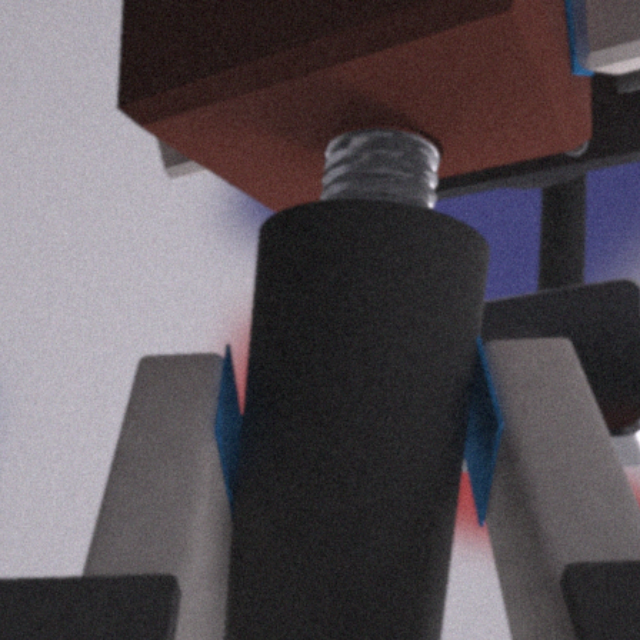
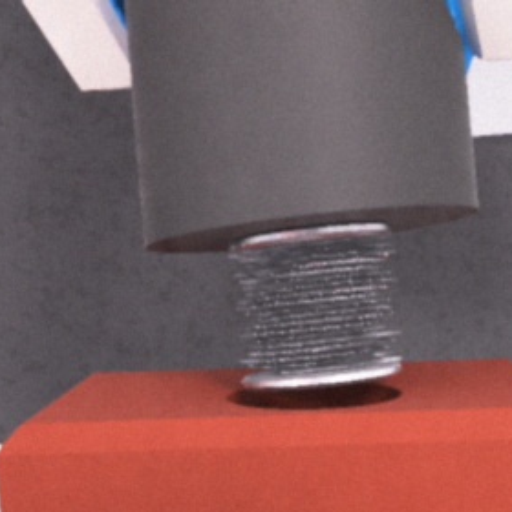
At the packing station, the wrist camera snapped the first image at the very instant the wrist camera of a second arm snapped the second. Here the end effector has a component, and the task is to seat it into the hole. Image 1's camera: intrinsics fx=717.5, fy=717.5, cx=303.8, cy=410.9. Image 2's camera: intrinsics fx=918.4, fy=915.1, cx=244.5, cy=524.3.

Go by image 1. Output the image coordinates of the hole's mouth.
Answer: (383, 155)
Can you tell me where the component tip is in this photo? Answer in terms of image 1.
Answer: (382, 152)
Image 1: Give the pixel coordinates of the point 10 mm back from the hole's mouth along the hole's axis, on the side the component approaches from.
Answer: (383, 223)
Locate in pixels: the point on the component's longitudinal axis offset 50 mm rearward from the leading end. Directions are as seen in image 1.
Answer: (343, 516)
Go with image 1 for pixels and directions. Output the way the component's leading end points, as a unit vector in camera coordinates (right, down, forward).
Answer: [0.11, -0.98, 0.14]
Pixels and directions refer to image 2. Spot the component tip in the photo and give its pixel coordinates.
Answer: (321, 381)
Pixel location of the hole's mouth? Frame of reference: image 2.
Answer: (313, 394)
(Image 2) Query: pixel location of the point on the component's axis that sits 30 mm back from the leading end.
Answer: (293, 49)
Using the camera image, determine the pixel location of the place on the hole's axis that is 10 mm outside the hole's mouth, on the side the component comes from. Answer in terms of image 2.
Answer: (311, 286)
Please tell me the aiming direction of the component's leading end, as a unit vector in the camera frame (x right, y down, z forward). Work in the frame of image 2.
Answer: [0.10, 0.97, 0.22]
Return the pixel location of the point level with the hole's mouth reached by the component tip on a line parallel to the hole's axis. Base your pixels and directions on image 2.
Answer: (321, 390)
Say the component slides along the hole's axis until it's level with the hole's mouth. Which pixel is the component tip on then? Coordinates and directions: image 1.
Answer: (382, 146)
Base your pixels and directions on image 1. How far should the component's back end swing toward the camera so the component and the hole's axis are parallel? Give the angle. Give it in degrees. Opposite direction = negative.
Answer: -2.3
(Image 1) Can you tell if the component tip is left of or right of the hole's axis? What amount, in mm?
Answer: Left, 0.2 mm
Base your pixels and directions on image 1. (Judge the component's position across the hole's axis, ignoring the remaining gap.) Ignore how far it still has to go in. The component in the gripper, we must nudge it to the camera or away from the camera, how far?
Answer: Away from the camera, 2.7 mm.
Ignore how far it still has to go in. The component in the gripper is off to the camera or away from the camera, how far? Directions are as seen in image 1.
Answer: To the camera, 2.7 mm.
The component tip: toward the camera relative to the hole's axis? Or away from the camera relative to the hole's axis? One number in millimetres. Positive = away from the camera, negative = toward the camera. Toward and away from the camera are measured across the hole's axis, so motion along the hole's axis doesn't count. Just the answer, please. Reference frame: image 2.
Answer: 2.6
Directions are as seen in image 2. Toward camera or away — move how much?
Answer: 2.6 mm toward the camera.
